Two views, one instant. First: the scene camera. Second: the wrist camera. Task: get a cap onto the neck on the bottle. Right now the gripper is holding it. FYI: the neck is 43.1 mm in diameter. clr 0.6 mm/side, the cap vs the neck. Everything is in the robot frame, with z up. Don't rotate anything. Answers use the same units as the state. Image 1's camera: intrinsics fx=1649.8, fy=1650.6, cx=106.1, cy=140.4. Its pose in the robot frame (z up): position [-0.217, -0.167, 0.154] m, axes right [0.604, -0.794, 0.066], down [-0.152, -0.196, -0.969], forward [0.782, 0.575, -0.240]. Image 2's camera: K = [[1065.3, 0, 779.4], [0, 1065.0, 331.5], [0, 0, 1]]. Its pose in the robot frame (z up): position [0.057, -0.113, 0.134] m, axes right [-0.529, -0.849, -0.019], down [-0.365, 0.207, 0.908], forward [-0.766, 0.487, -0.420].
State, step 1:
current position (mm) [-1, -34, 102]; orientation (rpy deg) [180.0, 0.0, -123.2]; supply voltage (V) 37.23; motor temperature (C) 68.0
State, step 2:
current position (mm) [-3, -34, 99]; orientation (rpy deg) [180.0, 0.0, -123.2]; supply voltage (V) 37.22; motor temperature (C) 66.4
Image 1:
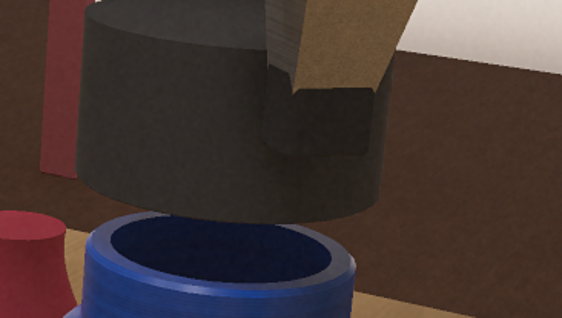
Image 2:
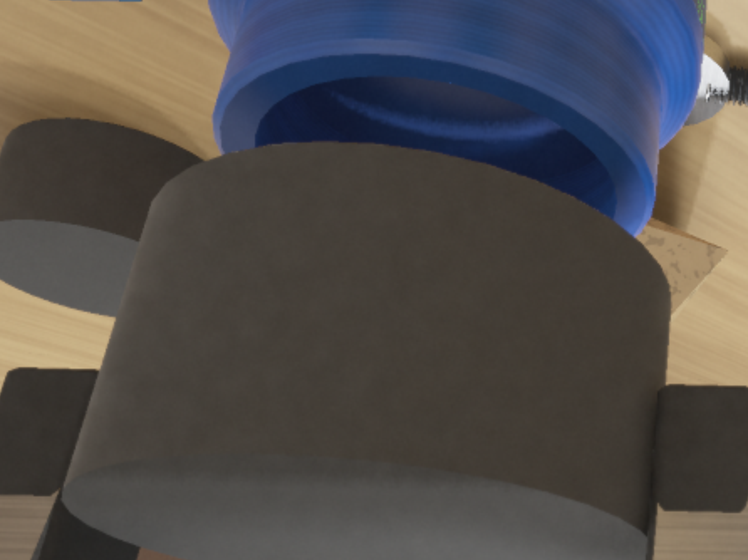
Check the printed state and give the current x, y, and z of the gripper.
[-3, -34, 99]
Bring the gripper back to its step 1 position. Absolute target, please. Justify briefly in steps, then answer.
Now at [-3, -34, 99]
Move by [2, 0, 3]
x: -3 + 2 = -1
y: -34 + 0 = -34
z: 99 + 3 = 102
Final answer: [-1, -34, 102]
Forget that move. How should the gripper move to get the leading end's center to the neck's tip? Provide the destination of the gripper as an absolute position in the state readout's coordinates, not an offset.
[-3, -34, 88]
